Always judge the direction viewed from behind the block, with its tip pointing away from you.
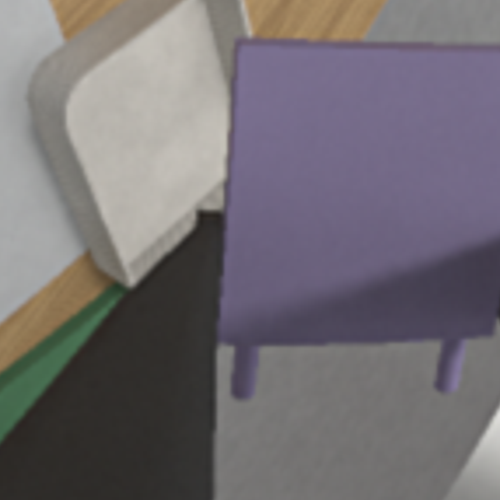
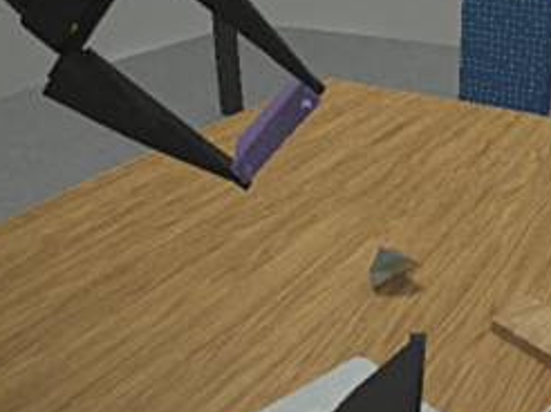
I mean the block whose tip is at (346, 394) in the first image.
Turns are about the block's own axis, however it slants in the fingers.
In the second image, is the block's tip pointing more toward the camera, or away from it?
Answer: Toward

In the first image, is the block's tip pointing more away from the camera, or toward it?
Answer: Away

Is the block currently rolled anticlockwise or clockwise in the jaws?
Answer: Anticlockwise
